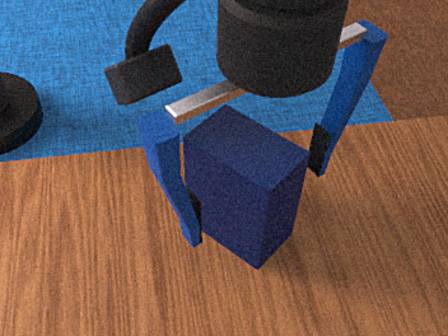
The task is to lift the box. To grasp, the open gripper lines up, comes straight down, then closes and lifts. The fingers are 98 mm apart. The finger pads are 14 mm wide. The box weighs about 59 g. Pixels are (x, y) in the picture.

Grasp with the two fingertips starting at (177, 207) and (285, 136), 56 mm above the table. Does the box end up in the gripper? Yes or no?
Yes
